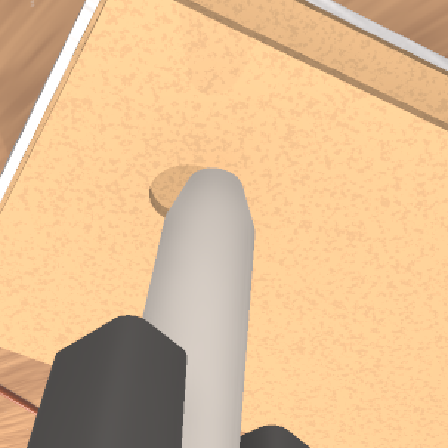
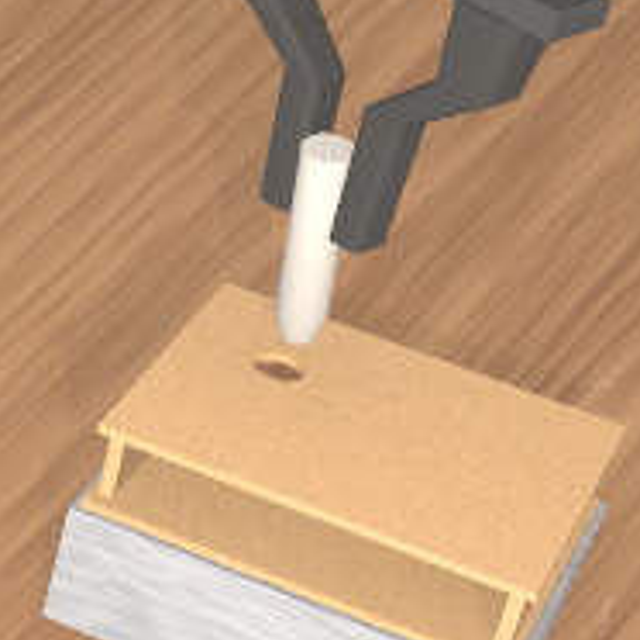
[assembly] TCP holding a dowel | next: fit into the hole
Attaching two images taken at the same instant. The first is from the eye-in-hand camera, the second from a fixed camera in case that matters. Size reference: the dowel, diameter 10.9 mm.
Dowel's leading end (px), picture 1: (215,188)
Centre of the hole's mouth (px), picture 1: (189,195)
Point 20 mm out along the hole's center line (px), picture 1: (180,322)
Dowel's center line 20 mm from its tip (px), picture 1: (193,335)
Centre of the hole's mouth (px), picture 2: (278,367)
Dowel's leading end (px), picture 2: (297,334)
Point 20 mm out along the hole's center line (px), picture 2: (300,284)
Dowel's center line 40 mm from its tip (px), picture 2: (325,170)
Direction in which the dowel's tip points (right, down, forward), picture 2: [-0.01, 0.76, 0.65]
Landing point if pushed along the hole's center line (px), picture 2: (292,354)
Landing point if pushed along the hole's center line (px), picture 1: (215,163)

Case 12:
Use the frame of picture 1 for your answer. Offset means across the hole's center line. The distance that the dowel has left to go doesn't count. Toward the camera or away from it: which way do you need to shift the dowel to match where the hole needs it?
Away

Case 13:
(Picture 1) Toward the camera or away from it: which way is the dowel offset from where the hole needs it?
Toward

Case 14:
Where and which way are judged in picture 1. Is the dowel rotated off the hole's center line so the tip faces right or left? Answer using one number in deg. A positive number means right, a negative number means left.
6

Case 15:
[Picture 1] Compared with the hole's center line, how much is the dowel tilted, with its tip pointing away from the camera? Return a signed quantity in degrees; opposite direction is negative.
-5

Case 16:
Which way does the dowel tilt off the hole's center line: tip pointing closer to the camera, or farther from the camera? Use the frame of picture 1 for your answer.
Closer

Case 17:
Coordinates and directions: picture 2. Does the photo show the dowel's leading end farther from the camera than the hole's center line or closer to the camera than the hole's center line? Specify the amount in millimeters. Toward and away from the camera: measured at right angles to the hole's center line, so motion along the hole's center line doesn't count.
Farther, 6.6 mm

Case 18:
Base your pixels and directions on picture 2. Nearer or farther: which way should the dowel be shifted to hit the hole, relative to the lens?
Nearer
